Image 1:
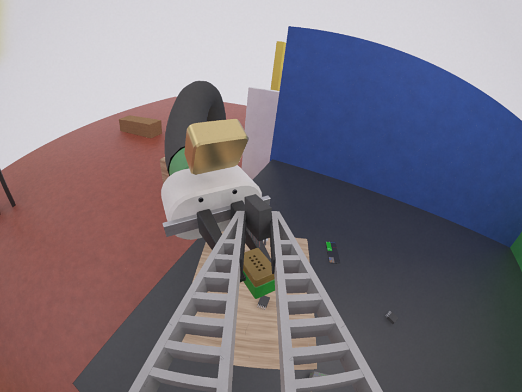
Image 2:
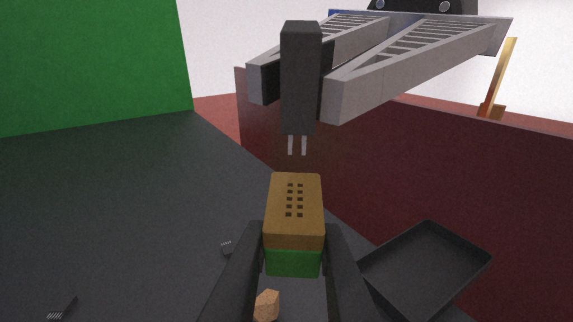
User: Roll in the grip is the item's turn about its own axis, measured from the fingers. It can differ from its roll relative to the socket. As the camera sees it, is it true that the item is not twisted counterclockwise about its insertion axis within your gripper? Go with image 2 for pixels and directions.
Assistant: No
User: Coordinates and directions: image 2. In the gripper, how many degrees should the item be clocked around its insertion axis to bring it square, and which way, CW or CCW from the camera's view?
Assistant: 30° CW
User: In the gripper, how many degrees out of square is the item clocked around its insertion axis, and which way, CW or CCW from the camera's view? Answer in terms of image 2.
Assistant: 30° CCW
